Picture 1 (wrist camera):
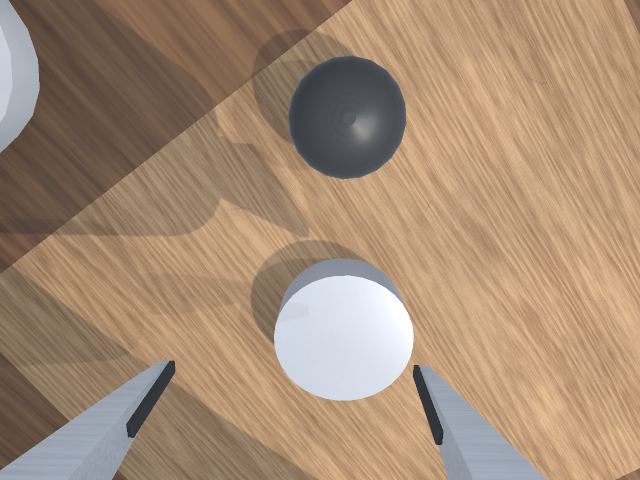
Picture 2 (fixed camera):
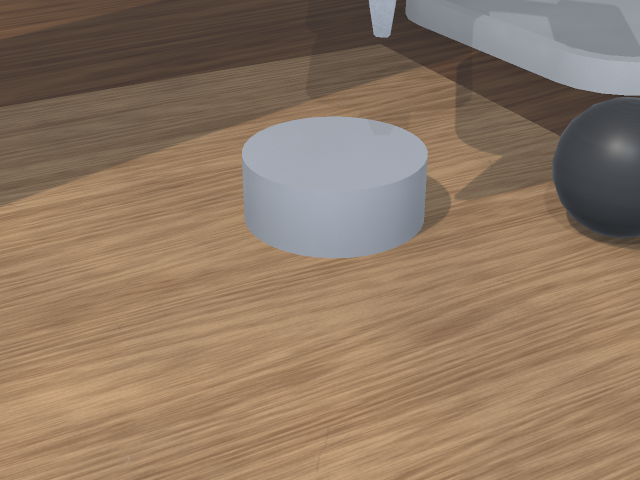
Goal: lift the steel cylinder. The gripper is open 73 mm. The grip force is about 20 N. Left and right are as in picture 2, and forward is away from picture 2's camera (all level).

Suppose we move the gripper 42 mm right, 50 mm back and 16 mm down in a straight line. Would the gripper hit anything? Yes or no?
No
